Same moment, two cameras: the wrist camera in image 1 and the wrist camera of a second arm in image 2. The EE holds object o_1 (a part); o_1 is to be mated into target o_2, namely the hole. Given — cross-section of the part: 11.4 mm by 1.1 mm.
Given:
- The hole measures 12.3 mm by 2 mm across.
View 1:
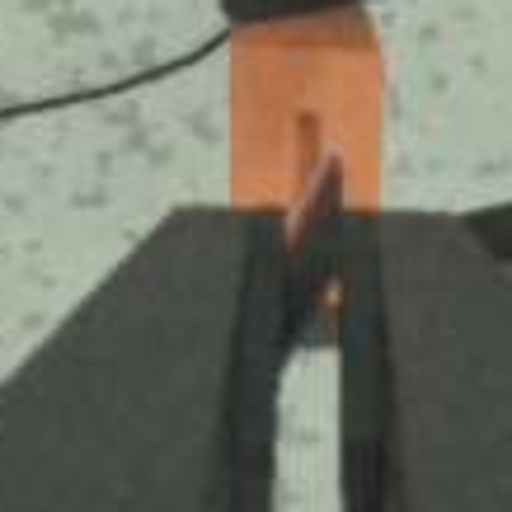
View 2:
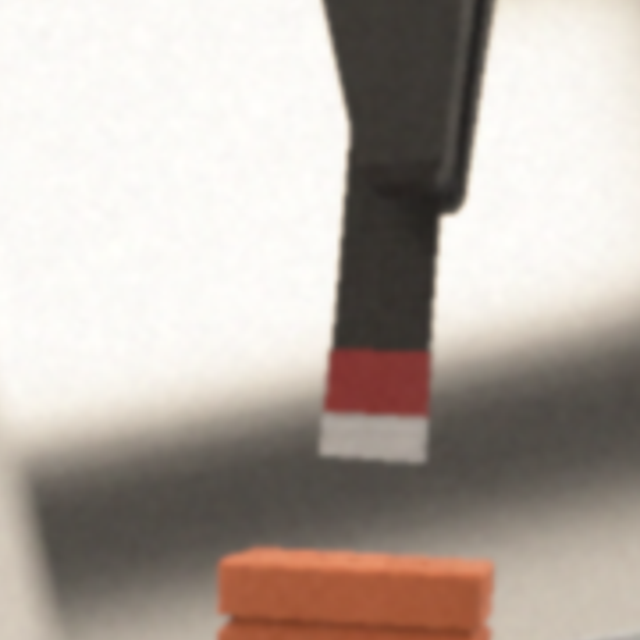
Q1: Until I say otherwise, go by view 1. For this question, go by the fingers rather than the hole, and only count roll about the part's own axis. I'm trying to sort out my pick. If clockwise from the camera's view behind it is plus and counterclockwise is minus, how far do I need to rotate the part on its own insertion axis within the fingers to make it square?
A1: -27.3°
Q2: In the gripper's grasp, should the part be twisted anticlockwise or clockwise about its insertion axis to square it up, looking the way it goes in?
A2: Anticlockwise
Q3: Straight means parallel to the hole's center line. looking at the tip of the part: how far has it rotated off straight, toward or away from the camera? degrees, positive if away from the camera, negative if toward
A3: +2.6°
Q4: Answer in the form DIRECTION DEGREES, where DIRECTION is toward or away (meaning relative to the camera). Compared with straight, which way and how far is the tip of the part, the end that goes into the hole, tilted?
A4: away 2.6
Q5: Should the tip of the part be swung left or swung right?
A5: It should be swung left.
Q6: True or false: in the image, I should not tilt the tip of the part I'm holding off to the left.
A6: False
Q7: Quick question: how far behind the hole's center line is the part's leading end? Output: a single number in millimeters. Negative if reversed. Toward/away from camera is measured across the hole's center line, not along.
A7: -0.6
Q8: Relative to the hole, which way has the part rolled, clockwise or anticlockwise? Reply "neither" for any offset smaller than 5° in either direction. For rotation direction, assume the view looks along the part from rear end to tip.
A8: Clockwise
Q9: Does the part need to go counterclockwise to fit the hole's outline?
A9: Yes
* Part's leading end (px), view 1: (305, 202)
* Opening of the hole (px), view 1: (305, 178)
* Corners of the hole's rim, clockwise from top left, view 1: (296, 113), (317, 114), (315, 242), (294, 242)
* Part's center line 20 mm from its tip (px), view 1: (303, 264)
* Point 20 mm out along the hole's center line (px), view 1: (312, 244)
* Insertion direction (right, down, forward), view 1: [-0.03, -0.23, 0.97]
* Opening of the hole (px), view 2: (360, 560)
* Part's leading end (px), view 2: (370, 458)
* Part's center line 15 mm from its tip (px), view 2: (383, 298)
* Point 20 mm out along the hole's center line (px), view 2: (368, 346)
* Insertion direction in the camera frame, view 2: [-0.03, 1.00, 0.07]
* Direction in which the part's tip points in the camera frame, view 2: [-0.08, 1.00, 0.04]
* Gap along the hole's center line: 9.6 mm
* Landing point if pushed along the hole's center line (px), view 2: (367, 560)
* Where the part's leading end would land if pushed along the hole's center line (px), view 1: (303, 172)
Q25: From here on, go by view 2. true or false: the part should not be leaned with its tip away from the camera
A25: false
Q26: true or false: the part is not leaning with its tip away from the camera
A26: true
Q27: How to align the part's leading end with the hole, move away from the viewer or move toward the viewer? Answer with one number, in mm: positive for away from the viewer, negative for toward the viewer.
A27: -0.2
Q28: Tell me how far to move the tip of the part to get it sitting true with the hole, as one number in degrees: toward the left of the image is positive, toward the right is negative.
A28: -2.7°
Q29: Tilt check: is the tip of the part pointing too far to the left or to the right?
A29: left
